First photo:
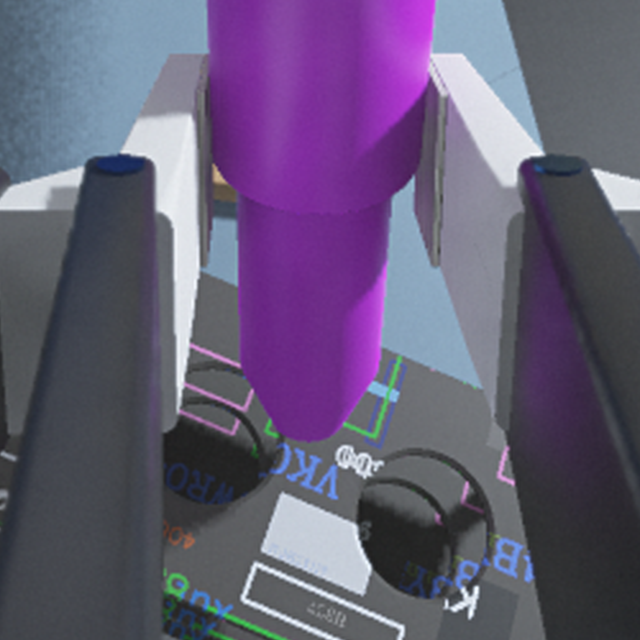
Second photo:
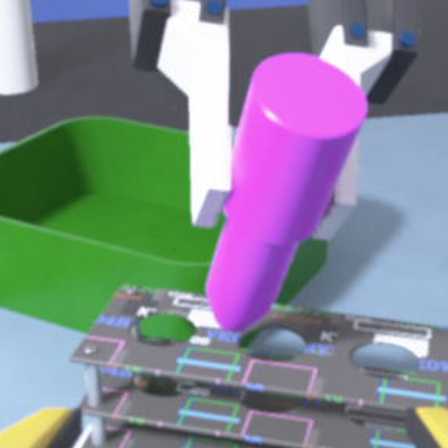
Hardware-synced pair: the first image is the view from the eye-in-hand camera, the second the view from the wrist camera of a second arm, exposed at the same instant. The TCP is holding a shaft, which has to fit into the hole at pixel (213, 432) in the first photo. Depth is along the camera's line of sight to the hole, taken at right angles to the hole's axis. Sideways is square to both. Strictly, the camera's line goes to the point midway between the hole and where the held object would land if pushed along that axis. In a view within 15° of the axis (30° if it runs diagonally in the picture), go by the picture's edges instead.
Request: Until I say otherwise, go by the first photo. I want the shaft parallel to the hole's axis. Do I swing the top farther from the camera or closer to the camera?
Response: closer
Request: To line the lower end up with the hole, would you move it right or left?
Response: left
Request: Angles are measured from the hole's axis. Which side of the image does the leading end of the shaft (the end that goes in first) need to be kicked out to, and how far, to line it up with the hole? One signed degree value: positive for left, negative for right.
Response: 18.8°
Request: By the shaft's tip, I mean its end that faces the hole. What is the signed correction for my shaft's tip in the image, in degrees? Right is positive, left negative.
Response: -18.8°
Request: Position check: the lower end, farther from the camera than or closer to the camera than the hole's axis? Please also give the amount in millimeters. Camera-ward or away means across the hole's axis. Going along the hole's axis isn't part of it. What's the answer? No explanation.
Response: farther, 7.7 mm
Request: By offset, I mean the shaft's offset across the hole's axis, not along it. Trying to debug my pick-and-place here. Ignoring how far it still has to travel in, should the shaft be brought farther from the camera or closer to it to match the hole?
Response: Closer
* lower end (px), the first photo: x=307, y=410
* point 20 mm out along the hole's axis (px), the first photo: x=228, y=398
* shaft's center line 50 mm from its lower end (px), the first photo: x=315, y=169
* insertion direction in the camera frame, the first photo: [-0.17, 0.53, 0.83]
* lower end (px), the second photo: x=232, y=316
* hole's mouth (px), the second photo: x=272, y=342
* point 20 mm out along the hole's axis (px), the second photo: x=275, y=290
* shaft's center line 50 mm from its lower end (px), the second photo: x=268, y=213
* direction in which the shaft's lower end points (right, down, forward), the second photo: [-0.22, 0.50, 0.84]
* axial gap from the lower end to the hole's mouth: 11.6 mm
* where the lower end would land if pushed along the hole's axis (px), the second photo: x=231, y=346
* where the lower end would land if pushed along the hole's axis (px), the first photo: x=294, y=429
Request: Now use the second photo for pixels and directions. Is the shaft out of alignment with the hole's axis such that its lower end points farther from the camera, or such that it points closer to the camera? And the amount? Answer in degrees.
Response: farther, 22.9 degrees
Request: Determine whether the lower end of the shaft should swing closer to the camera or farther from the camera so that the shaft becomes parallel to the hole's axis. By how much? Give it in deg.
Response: closer, 22.9 degrees
